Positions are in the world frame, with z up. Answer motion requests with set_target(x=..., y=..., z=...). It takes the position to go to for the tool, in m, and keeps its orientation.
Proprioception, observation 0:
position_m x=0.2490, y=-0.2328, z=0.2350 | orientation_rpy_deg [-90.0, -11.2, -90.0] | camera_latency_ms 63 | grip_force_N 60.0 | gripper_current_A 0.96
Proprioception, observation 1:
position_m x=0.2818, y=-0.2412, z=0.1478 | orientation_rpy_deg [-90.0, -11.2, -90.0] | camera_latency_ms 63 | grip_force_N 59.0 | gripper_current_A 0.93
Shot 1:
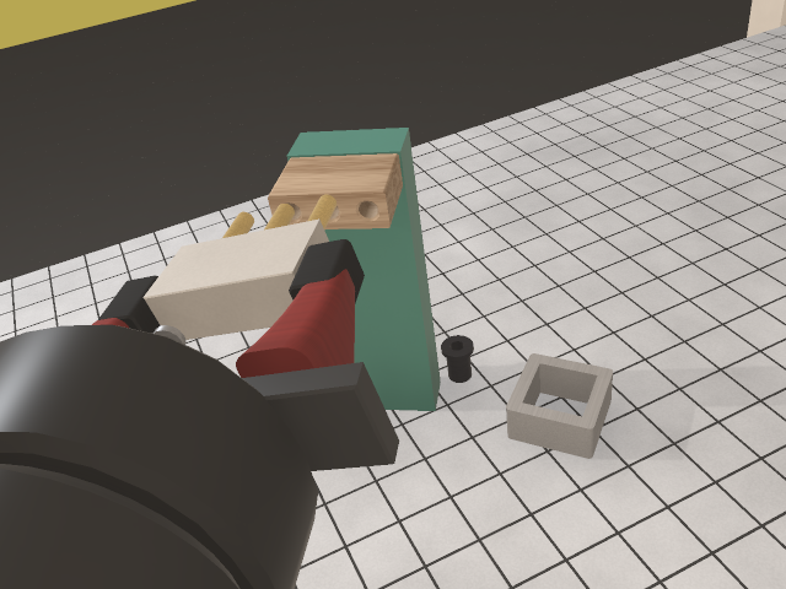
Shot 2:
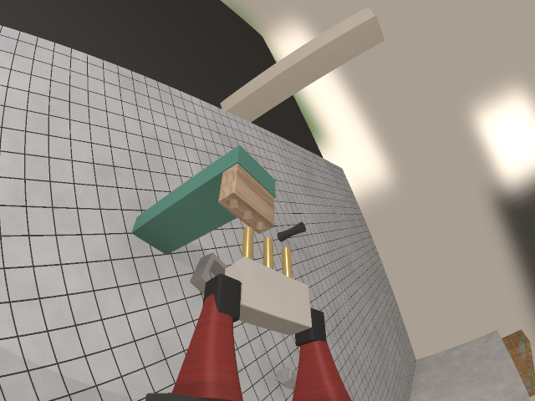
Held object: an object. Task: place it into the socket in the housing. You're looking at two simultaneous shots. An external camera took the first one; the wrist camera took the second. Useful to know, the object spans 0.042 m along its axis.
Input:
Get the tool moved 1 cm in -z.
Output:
set_target(x=0.2818, y=-0.2412, z=0.1378)
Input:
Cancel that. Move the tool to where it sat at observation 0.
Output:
set_target(x=0.2490, y=-0.2328, z=0.2350)
